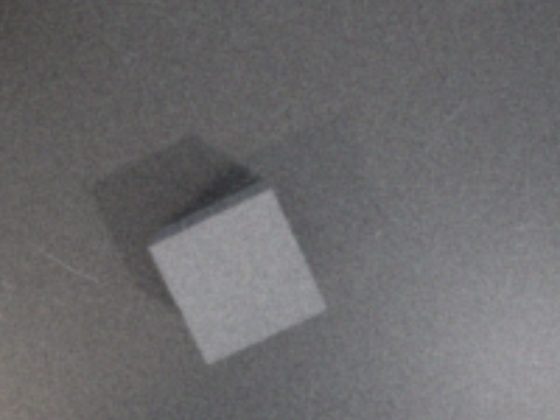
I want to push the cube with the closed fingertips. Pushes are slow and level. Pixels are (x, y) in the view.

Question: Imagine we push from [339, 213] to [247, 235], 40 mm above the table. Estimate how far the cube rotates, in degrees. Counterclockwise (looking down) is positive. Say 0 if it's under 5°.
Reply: 24

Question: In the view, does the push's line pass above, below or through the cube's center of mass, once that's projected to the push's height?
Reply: Above it

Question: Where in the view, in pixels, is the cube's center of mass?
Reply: [237, 266]

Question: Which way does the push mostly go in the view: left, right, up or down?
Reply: left
